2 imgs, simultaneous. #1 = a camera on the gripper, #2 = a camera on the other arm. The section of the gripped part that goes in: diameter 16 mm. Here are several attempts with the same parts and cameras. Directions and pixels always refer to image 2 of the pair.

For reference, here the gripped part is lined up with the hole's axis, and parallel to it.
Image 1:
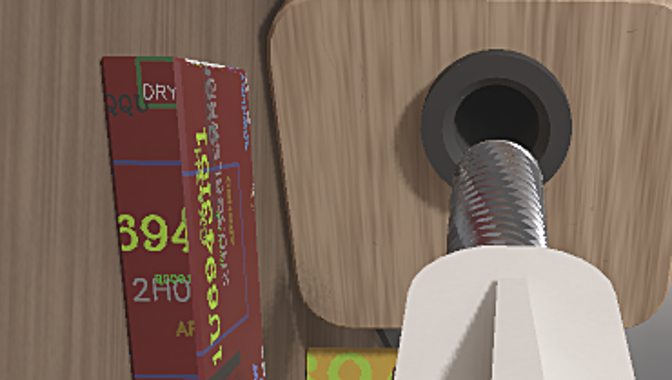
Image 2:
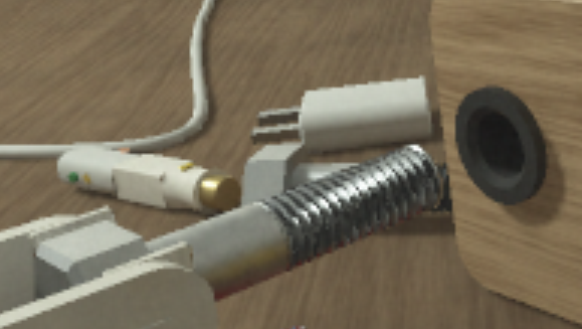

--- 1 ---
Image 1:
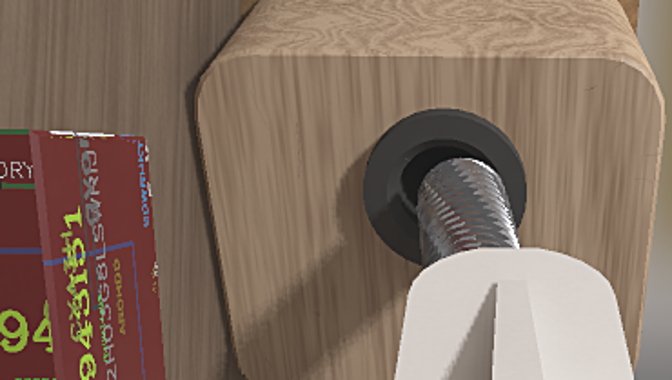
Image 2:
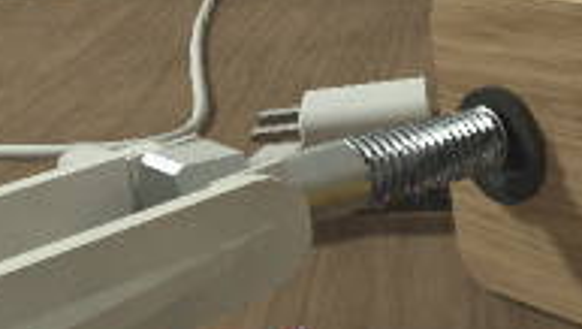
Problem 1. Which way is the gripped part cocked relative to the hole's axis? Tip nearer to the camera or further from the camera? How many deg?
Further, 2°
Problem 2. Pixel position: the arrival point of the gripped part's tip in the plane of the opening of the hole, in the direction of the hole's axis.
(492, 136)
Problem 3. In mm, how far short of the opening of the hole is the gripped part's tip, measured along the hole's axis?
2 mm

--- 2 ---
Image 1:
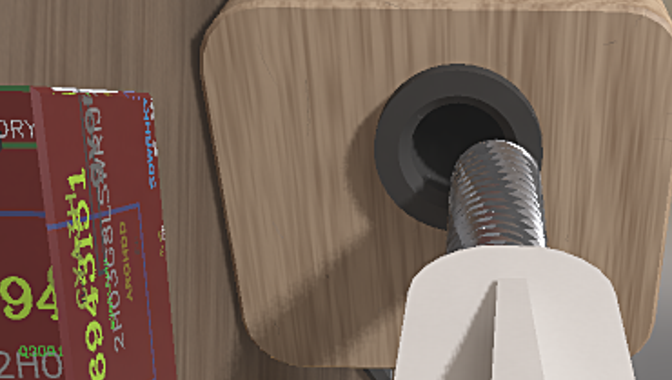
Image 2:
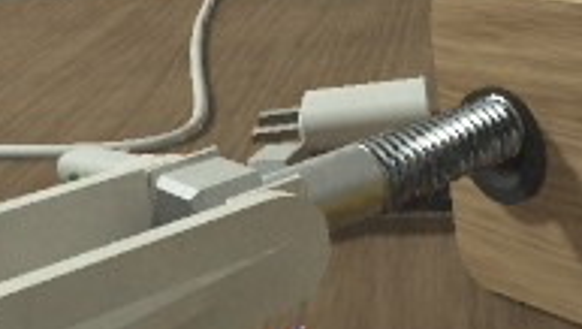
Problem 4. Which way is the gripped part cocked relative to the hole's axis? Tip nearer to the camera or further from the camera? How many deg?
0°
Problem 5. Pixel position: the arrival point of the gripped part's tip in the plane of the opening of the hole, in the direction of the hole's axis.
(504, 125)
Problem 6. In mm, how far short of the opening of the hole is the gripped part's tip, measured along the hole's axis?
1 mm
